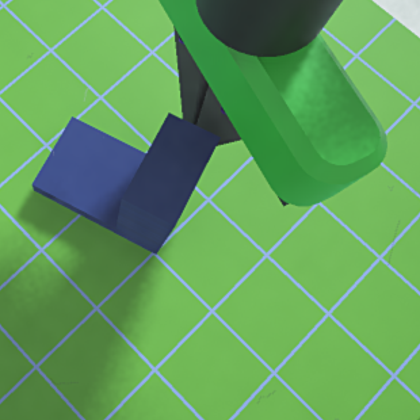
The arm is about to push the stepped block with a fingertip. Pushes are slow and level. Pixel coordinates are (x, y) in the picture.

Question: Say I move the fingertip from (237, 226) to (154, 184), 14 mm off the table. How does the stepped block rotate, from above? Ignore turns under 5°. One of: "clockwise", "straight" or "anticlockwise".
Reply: anticlockwise
